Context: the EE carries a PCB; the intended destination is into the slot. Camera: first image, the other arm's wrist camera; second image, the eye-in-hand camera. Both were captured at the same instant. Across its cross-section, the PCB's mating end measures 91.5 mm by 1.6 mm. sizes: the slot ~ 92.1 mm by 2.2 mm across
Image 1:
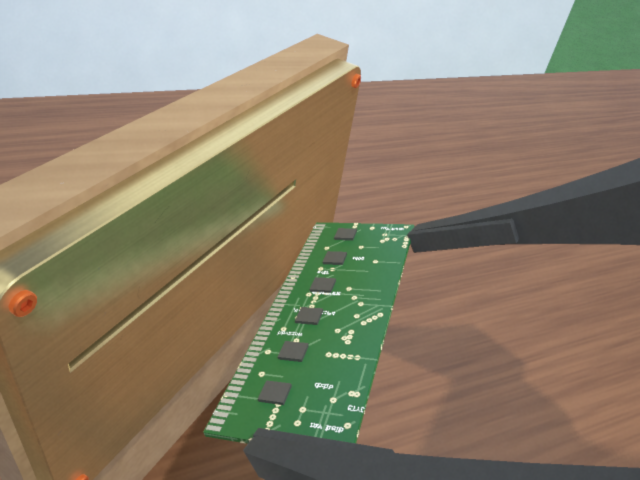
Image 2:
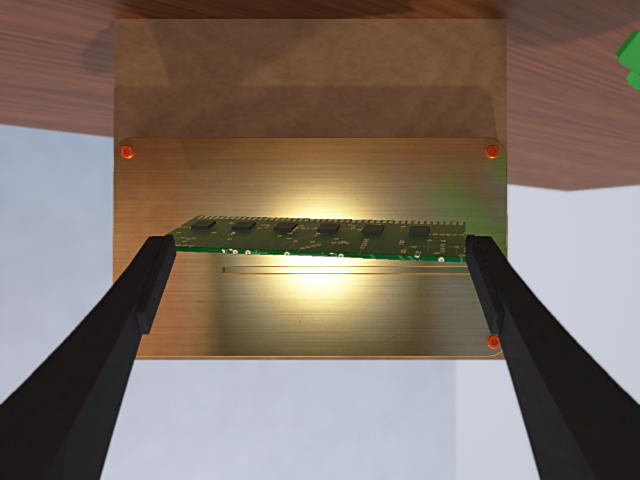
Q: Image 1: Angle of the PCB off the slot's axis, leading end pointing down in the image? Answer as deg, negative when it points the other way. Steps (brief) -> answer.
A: Leading end at [272, 306]
30 mm back along its center line: [370, 313]
If it were straight, that would be at [360, 354]
The difference has a component of 39.9 px up in the image
At about 3.57 px/mm, that's 39.9 / 3.57 = 11.2 mm
Its rear end leans asin(11.2 / 30) = 22° that way, so its leading end points down in the image
Answer: +22
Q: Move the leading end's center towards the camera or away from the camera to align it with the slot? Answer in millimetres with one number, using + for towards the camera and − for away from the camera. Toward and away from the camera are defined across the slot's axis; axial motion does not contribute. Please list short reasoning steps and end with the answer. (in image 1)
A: Leading end at [272, 306], slot at [207, 255]
Gap along the axis ≈ 17.4 mm
Pushed straight in, it lands at [225, 280]
Its miss has a component of 28.6 px away from the camera
Scale that way ≈ 1.52 px/mm
Offset = 28.6 / 1.52 = 18.8 mm
Answer: +18.8
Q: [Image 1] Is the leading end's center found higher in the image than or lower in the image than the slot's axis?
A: Lower
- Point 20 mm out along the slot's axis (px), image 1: [266, 287]
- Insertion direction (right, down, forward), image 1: [-0.86, -0.41, 0.31]
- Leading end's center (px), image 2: [324, 220]
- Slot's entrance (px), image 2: [349, 270]
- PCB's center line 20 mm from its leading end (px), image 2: [310, 237]
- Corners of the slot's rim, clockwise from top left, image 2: [227, 267], [471, 267], [471, 273], [227, 273]
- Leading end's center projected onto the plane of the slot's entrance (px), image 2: [324, 223]
